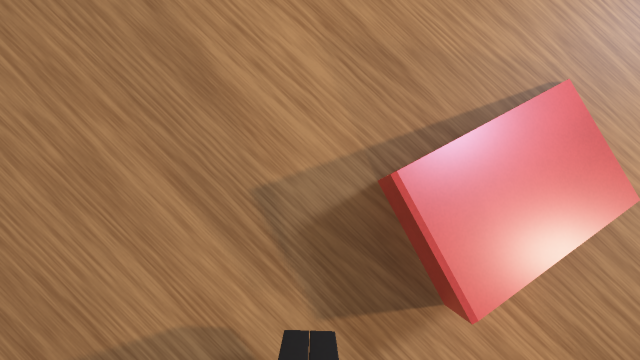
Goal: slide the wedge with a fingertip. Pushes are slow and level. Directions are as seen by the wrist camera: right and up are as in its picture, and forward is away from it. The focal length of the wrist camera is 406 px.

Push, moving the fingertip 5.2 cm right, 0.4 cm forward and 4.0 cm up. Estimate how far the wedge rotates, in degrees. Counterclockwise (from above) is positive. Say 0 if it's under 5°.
0
